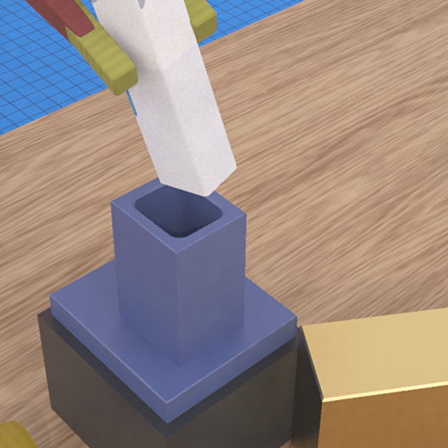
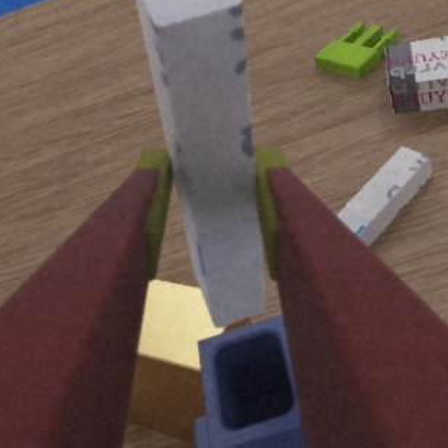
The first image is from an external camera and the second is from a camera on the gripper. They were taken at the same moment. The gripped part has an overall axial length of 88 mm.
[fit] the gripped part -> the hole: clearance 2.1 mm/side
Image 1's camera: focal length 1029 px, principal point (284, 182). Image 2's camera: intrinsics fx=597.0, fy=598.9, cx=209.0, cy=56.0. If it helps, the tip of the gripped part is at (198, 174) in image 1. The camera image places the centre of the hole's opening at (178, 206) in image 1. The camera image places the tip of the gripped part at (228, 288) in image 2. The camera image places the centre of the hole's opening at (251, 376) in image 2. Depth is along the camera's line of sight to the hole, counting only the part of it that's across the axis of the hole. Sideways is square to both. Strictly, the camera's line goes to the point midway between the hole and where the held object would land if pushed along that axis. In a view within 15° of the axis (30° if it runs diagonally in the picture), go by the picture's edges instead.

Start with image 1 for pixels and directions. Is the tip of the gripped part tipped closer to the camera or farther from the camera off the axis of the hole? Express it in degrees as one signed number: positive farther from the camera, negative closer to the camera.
-1

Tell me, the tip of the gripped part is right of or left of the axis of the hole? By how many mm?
5.5 mm right

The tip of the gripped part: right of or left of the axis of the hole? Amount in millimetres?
5.5 mm right

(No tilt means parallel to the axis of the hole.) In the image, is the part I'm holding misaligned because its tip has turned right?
Yes

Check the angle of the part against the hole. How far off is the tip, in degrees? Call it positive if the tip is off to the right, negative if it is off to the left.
+15°

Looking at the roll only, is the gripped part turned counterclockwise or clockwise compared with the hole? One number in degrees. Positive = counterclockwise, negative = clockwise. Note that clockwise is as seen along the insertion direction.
10

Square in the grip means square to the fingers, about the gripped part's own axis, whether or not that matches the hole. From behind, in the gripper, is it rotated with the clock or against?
against

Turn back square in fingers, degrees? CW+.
+19°

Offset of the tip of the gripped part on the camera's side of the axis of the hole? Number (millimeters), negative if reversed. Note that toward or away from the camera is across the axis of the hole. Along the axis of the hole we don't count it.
9.8

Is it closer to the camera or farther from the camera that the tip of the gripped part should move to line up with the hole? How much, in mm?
9.8 mm farther
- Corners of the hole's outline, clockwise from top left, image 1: (129, 201), (178, 175), (227, 211), (178, 239)
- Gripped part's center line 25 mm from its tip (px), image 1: (170, 95)
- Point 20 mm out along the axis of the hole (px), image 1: (176, 148)
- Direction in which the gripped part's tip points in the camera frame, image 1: [0.22, 0.77, 0.60]
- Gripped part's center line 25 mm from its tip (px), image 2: (219, 228)
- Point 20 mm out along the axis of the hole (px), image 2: (226, 327)
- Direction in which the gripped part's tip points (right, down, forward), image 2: [0.10, 0.77, 0.63]
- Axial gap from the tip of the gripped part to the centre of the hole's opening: 18.8 mm
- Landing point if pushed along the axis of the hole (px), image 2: (250, 334)
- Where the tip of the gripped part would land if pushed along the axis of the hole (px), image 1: (199, 229)

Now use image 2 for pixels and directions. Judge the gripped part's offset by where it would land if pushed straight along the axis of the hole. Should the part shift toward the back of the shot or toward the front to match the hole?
Toward the front

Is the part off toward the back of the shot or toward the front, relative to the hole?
Toward the back
